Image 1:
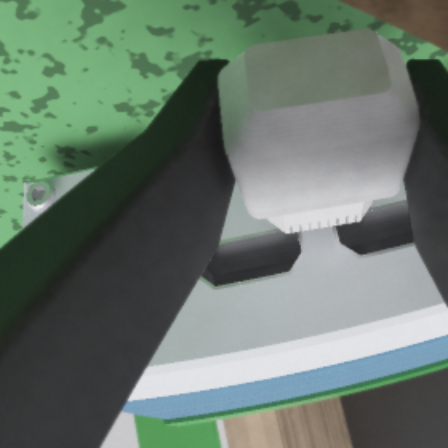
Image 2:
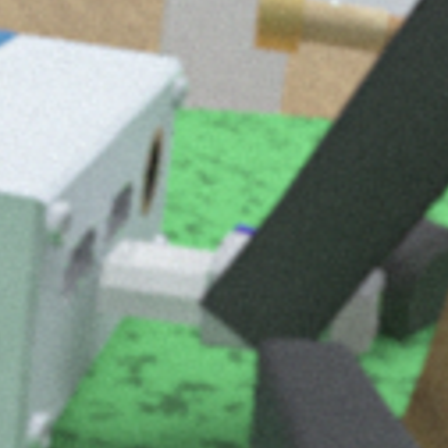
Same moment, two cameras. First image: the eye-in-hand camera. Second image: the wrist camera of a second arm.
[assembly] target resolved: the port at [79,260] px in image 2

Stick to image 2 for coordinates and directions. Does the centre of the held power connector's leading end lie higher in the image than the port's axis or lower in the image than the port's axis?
Lower
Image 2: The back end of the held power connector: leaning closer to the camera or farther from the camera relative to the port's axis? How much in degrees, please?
1° closer
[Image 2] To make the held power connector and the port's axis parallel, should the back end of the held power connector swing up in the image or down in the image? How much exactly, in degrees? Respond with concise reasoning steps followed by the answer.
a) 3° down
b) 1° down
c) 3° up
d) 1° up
Tip at (111,272)
30 mm back along its center line: (291,298)
If it were straight, that would be at (290,307)
The difference has a component of 9.6 px up in the image
At about 6.19 px/mm, that's 9.6 / 6.19 = 1.6 mm
Its back end leans asin(1.6 / 30) = 3° that way, so its tip points down in the image
Answer: a
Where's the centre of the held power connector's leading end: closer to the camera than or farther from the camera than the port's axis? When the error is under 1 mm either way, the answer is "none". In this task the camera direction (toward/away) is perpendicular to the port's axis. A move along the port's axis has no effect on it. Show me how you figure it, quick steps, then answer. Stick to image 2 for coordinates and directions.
Image 2: tip at (111,272), port at (79,260)
Image 1: tip at (319,208), port at (390,227)
Let g be the gap along the axis, d the offset away from image 2's camera, and s the offset downward in image 2
s ≈ 0.9 mm
In image 2 it looks 5.4 mm out along the axis: 0.98 g + 0.21 d = 5.4
In image 1 it looks -13.2 mm across the axis (right is positive): -0.99 d - 0.13 s = -13.2
Solving: g = 2.7 mm, d = 13.2 mm
Answer: Farther
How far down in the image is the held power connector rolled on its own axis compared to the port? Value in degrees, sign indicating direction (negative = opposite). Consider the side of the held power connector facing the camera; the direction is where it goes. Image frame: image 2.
-3
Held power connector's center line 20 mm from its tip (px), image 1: (318,161)
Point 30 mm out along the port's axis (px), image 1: (409,144)
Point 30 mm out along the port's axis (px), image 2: (269,297)
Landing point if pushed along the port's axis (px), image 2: (95,269)
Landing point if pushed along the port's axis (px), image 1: (320,214)
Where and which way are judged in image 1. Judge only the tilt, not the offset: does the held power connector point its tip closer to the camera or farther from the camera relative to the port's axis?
Farther
